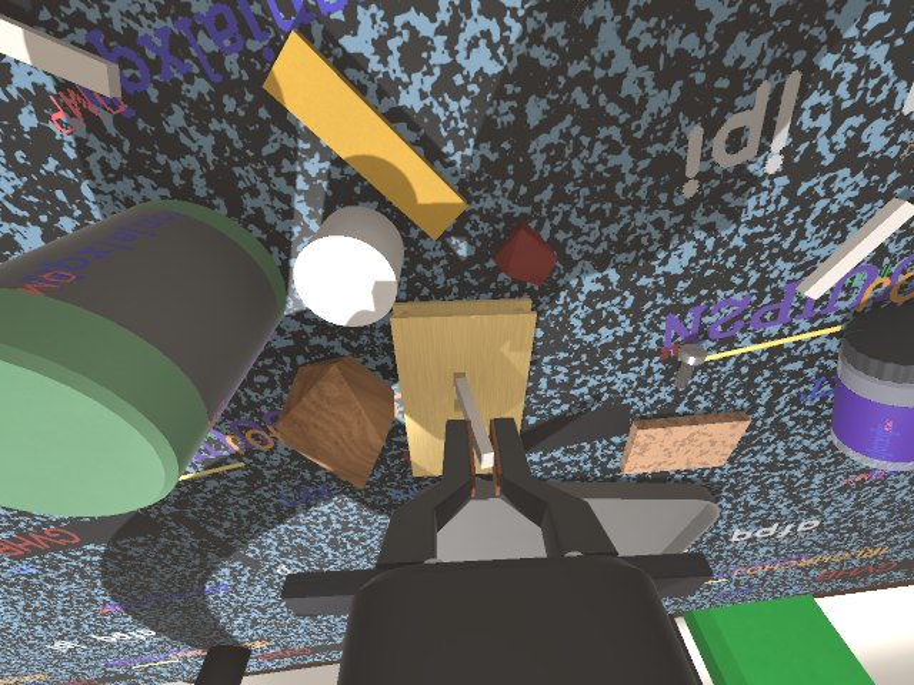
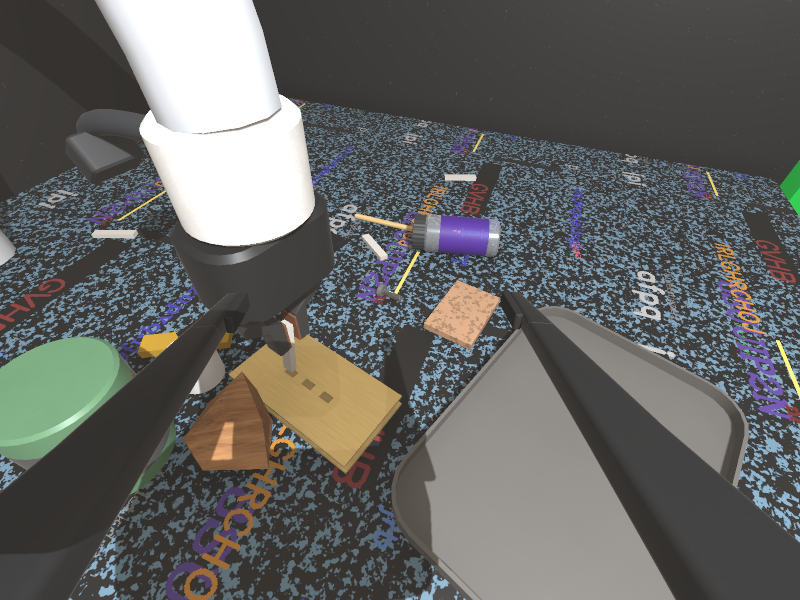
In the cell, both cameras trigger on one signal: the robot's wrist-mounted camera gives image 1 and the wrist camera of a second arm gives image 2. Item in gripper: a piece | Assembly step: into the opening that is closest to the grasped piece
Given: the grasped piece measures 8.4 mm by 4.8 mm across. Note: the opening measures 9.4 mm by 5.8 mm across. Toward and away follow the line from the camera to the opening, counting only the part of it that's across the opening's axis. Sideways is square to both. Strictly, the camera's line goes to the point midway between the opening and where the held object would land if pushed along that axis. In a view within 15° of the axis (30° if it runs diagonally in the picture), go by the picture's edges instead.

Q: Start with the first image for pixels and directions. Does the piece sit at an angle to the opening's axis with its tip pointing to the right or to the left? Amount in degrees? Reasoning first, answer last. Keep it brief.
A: Tip at [460, 384]
30 mm back along its center line: [478, 434]
If it were straight, that would be at [464, 437]
The difference has a component of 13.8 px to the right
At about 2.51 px/mm, that's 13.8 / 2.51 = 5.5 mm
Its rear end leans asin(5.5 / 30) = 11° that way, so its tip points to the left
Answer: 11° left
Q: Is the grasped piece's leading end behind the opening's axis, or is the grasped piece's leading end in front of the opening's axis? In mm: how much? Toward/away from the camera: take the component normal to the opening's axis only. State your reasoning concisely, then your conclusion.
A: The first image: tip at [460, 384], opening at [459, 379]
The second image: tip at [290, 368], opening at [291, 372]
Let g be the gap along the axis, d the offset away from the first image's camera, and s the offset to the right in the first image
s ≈ 0.4 mm
In the first image it looks 2.5 mm out along the axis: 0.68 g + 0.73 d = 2.5
In the second image it looks 3.1 mm out along the axis: 0.59 g - 0.69 d + 0.42 s = 3.1
Solving: g = 4.3 mm, d = -0.6 mm
Answer: 0.6 mm in front
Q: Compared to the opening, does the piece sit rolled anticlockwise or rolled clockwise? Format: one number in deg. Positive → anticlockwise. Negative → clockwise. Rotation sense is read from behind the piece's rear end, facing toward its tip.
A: 0
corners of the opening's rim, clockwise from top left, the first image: [453, 372], [465, 372], [465, 386], [453, 387]
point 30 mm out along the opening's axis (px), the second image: [283, 347]
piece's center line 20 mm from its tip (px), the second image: [288, 348]
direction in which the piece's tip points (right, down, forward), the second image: [-0.11, 0.82, 0.56]
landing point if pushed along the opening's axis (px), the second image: [291, 371]
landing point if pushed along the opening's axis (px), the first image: [460, 378]
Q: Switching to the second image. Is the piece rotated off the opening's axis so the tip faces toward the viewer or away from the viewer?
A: toward
